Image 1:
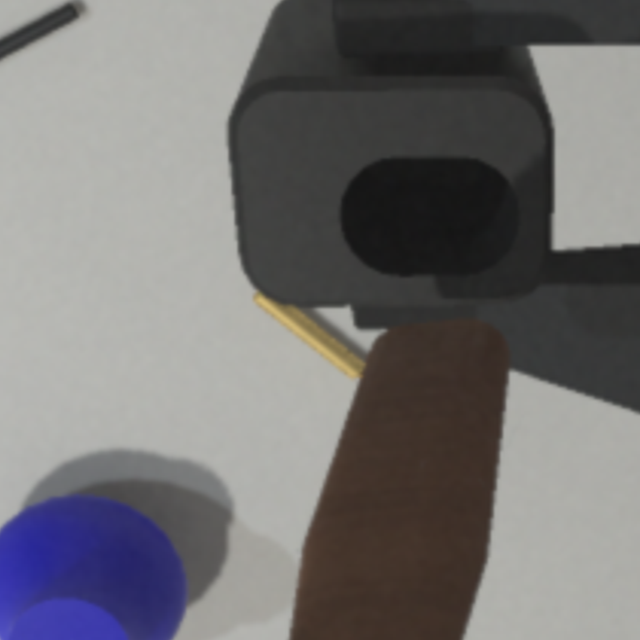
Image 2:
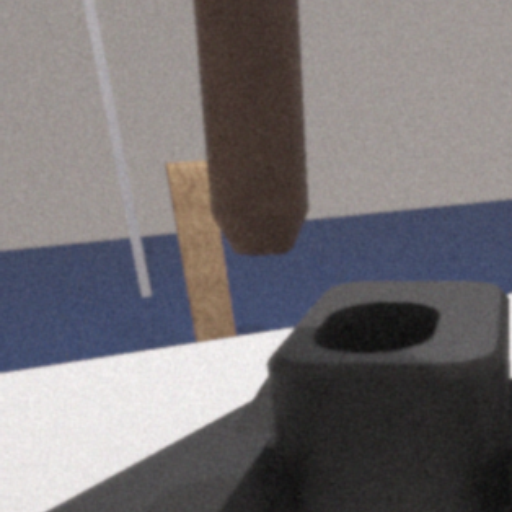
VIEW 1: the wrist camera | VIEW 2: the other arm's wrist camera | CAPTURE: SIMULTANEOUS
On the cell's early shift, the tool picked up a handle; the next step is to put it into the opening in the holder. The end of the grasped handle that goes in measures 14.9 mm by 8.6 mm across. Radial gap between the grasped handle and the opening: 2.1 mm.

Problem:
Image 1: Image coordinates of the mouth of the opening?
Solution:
(430, 217)
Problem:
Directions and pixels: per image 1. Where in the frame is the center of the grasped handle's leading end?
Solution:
(442, 347)
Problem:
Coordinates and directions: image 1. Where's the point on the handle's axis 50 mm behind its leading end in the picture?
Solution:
(389, 579)
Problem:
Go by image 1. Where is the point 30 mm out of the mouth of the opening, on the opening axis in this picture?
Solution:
(434, 319)
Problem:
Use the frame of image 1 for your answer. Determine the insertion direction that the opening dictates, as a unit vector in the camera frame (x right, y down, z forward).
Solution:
[-0.08, -0.54, 0.84]
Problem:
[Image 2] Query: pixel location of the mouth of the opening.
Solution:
(379, 324)
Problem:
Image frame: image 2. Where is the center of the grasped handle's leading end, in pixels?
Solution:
(265, 250)
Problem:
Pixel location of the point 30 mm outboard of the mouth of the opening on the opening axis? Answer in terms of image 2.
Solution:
(359, 24)
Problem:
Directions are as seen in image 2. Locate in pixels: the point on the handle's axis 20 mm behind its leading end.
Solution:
(251, 44)
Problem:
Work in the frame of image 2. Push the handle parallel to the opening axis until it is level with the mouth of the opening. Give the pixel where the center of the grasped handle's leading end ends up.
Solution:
(273, 327)
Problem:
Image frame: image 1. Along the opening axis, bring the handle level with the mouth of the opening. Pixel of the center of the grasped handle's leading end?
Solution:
(440, 319)
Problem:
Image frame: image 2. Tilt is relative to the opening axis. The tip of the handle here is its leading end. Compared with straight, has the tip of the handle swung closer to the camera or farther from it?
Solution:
closer
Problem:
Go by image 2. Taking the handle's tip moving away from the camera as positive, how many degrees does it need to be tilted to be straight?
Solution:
5°
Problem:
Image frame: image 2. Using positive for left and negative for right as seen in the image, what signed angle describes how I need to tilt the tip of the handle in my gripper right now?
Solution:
-2°
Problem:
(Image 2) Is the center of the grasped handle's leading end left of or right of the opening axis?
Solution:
left
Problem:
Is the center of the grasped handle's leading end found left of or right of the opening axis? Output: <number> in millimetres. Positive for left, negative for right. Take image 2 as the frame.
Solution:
+11.1
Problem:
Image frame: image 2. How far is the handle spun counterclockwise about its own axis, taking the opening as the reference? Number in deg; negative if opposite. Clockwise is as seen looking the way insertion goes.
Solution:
+7
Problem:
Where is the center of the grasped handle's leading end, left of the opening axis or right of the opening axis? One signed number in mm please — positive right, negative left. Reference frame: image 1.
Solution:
+0.6
